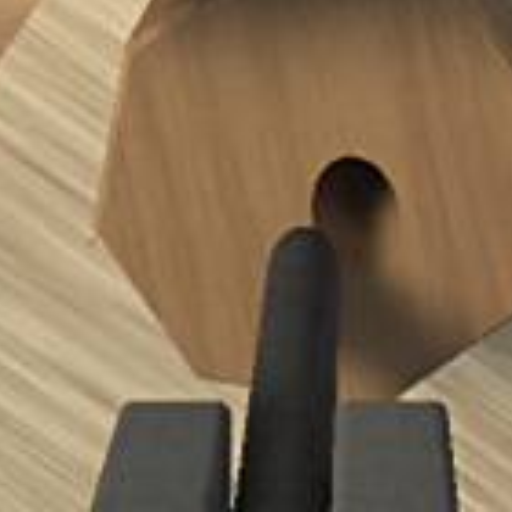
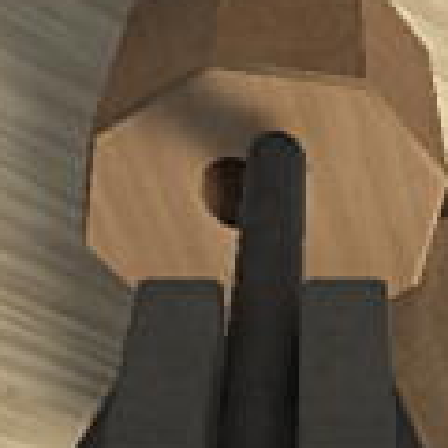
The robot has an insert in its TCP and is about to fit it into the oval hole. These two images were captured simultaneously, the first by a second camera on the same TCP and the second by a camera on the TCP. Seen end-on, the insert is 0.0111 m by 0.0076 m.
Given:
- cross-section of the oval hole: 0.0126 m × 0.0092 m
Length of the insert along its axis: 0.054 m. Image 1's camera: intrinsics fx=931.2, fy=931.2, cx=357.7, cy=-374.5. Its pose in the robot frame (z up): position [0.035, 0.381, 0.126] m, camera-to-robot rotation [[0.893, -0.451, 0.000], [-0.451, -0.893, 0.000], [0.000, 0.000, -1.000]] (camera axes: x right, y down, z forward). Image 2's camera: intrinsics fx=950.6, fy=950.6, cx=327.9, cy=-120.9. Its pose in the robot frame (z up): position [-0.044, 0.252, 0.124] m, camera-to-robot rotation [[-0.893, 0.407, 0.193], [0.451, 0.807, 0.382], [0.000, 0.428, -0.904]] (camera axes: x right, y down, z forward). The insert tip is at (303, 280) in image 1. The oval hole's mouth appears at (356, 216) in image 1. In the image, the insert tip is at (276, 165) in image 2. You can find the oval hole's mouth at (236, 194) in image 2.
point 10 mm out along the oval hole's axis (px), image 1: (356, 284)
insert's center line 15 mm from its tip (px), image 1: (293, 402)
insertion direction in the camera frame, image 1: [0.00, 0.00, 1.00]
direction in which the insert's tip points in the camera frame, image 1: [0.00, 0.00, 1.00]
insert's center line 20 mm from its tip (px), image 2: (267, 296)
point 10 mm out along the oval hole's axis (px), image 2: (229, 254)
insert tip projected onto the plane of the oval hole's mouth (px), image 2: (277, 159)
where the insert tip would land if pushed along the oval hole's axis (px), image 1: (304, 272)
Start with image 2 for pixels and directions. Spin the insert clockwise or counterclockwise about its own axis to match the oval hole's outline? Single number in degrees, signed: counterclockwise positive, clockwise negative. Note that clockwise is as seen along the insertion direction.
12
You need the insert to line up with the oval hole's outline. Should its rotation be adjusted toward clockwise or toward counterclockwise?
It should be adjusted toward counterclockwise.
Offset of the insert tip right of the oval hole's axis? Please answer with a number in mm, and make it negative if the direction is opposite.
5
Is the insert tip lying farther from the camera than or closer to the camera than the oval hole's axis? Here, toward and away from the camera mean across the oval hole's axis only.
closer
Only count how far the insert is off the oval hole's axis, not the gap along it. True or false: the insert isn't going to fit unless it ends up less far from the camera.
False
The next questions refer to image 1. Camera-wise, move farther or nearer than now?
Nearer
